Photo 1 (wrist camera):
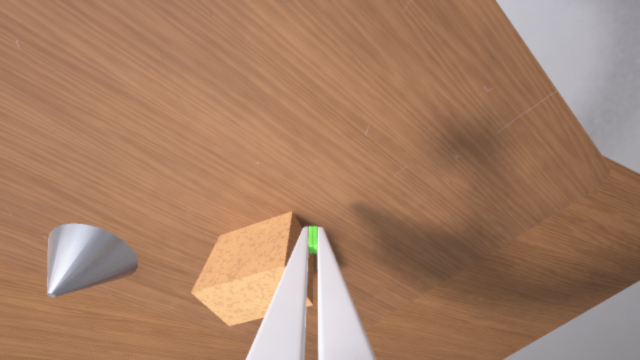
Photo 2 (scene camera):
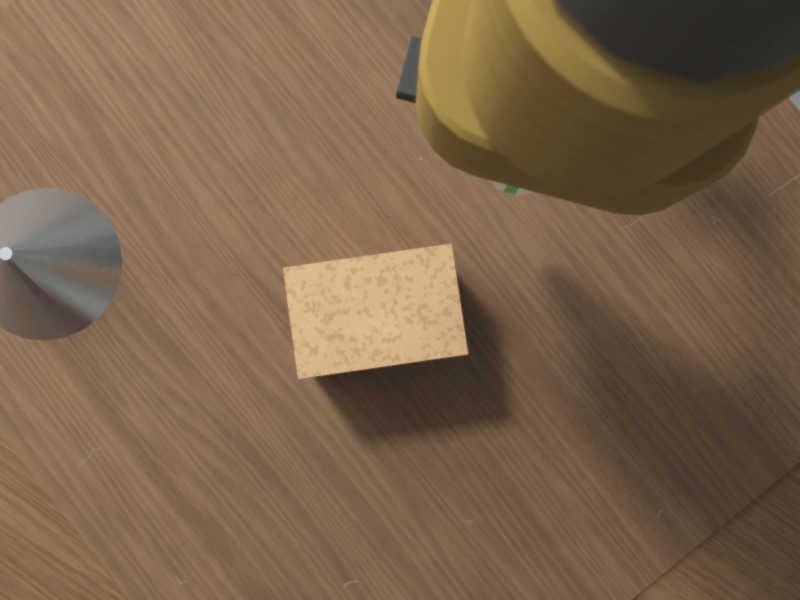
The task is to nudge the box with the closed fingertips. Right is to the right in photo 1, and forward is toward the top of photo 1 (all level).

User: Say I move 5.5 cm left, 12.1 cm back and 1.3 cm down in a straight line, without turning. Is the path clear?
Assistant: No
